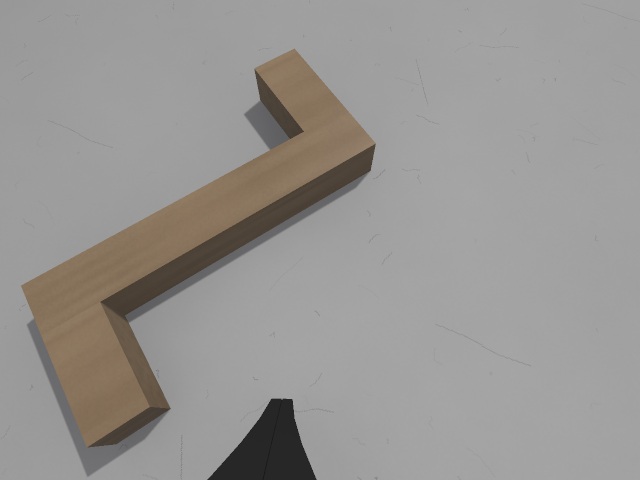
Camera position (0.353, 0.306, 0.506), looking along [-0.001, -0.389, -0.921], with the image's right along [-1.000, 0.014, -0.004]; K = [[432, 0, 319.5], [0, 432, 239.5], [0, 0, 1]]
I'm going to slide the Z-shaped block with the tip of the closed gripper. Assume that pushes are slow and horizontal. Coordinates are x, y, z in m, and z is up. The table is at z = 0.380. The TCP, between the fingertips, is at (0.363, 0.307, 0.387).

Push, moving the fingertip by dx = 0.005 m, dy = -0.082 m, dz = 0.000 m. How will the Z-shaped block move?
It slides, and turns counterclockwise by about 20° (seen from above).
